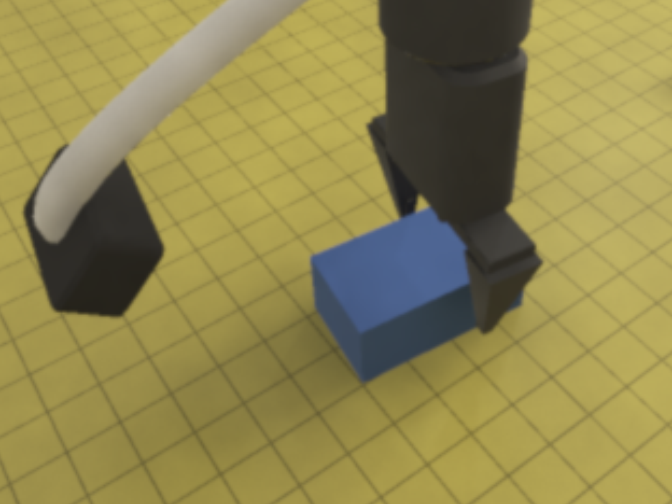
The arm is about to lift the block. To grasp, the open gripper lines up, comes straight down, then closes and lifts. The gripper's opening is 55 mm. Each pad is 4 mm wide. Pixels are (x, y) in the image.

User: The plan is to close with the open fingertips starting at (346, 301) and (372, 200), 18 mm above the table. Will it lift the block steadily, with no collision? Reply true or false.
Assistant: false
